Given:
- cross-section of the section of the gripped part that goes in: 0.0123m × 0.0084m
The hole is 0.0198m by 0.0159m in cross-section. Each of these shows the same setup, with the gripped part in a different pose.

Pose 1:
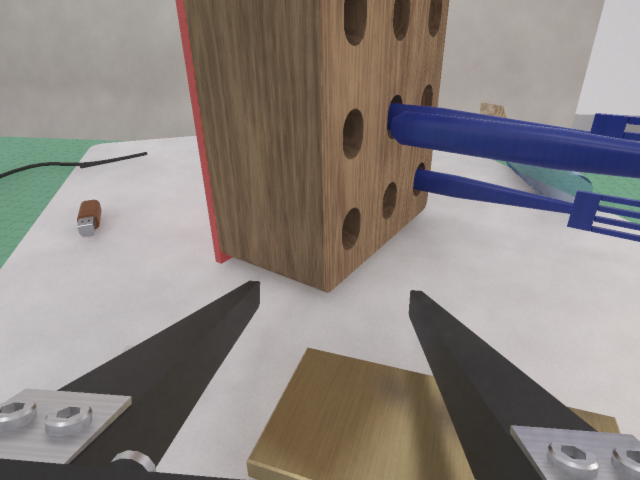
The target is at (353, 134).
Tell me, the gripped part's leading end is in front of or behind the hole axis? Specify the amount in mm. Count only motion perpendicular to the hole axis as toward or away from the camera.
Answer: Behind, 2.6 mm

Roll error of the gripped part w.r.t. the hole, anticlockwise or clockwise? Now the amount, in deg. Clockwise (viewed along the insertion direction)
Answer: 0 degrees

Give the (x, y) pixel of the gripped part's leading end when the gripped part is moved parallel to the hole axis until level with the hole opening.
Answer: (358, 122)

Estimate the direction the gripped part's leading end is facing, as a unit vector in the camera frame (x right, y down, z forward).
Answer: [-0.79, -0.27, 0.55]

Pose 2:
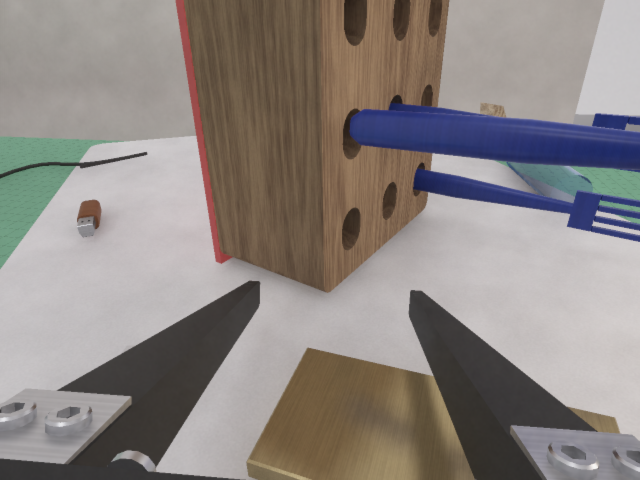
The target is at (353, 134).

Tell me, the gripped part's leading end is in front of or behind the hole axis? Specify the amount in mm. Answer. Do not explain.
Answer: In front, 16.4 mm

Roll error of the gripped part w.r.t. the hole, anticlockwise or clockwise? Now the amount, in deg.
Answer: Clockwise, 10 degrees

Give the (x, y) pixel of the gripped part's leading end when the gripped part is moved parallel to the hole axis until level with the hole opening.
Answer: (332, 123)

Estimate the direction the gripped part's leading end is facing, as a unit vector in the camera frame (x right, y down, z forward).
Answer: [-0.83, -0.22, 0.52]

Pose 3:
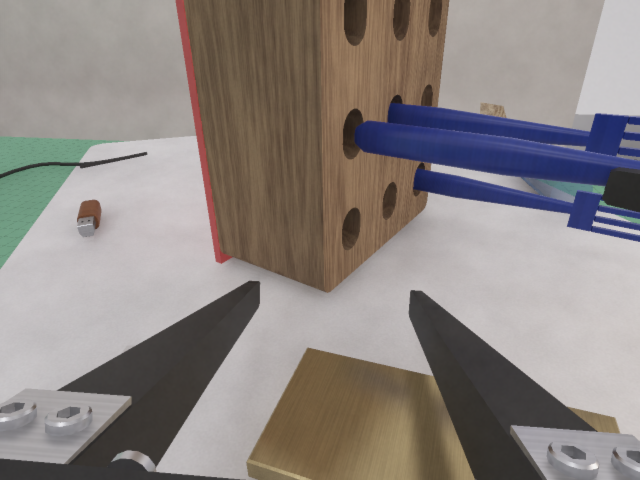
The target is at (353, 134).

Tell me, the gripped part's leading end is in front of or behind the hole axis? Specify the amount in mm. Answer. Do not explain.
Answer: 0.0 mm

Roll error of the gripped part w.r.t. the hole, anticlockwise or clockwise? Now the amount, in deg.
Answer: 0 degrees

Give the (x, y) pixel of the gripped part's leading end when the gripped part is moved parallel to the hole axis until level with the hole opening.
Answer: (353, 134)

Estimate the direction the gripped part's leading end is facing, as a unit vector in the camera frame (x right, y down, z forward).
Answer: [-0.82, -0.25, 0.51]

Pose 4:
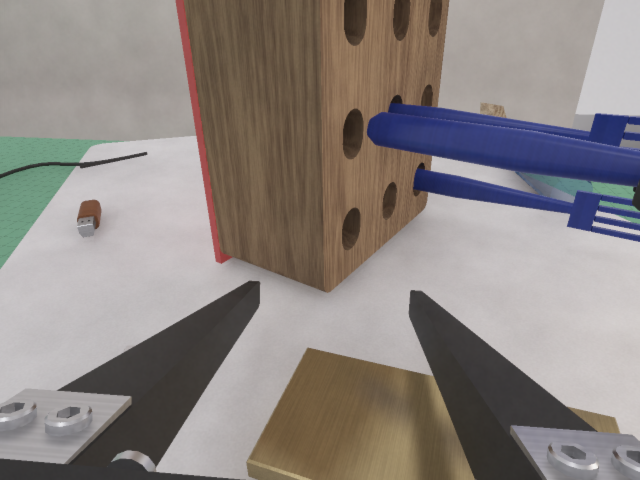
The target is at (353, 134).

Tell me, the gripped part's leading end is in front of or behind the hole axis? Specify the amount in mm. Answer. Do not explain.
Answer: In front, 2.9 mm

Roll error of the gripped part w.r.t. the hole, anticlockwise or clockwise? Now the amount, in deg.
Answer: Clockwise, 19 degrees

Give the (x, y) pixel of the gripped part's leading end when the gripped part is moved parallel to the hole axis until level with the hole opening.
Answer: (351, 124)

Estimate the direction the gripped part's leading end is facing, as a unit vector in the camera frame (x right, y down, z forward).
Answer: [-0.74, -0.29, 0.61]

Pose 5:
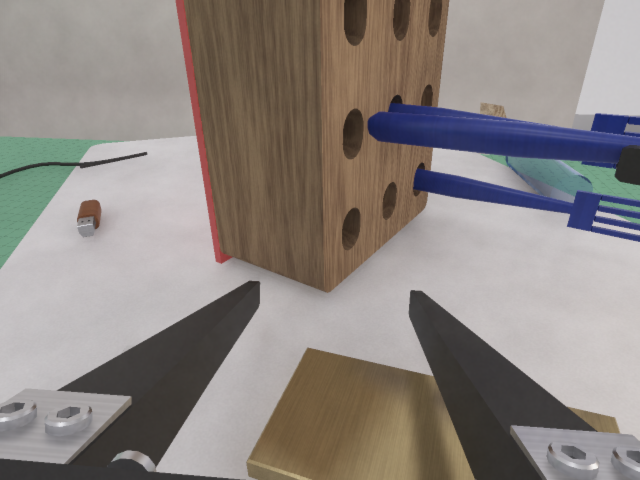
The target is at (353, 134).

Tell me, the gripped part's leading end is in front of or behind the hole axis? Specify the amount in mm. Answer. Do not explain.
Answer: Behind, 7.2 mm

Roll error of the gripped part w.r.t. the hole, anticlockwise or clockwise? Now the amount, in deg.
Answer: Anticlockwise, 24 degrees

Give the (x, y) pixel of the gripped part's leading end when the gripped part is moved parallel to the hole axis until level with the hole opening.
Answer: (363, 124)

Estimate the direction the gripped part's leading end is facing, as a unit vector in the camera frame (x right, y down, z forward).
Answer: [-0.83, -0.22, 0.51]

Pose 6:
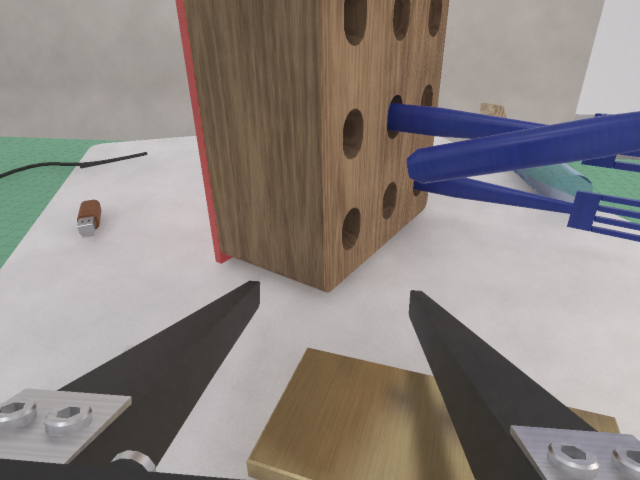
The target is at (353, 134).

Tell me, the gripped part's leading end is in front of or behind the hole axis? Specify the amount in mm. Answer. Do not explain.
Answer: In front, 7.5 mm

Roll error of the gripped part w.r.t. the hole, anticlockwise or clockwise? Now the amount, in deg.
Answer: 0 degrees

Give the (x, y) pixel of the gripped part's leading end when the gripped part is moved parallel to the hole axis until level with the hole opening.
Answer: (340, 156)

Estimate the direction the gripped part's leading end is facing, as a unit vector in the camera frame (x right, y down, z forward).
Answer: [-0.90, 0.09, 0.42]
